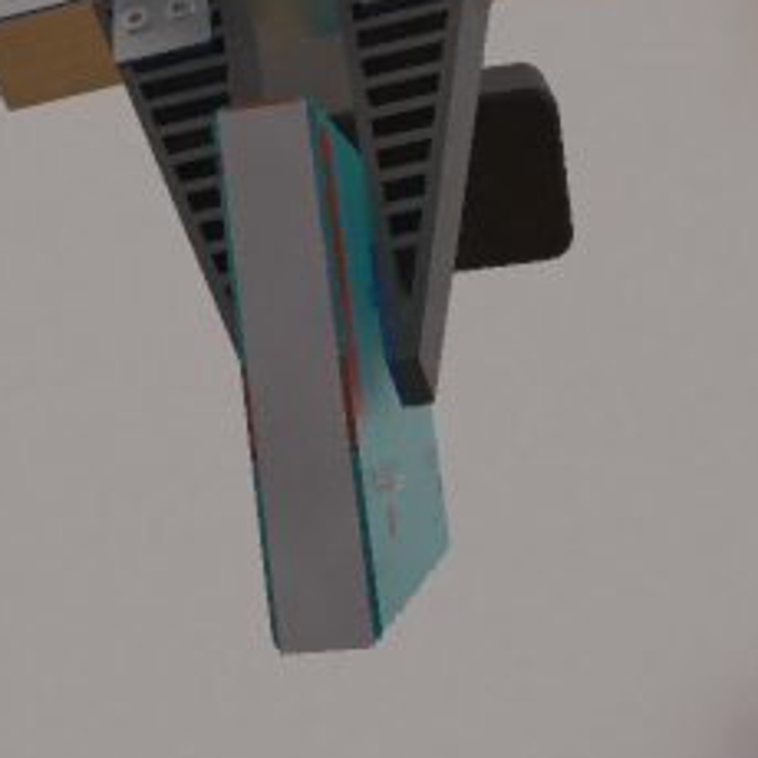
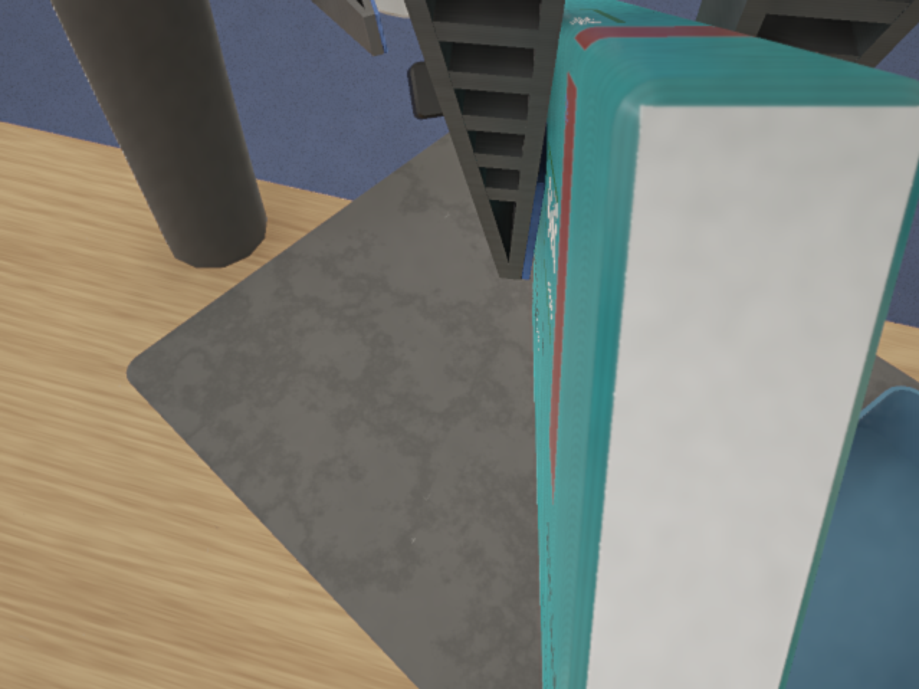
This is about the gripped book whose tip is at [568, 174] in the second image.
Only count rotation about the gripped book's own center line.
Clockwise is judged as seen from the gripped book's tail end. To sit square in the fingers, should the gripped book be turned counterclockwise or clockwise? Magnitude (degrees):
5 degrees clockwise
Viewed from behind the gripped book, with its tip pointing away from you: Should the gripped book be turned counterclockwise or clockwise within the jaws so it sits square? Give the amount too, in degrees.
5 degrees clockwise
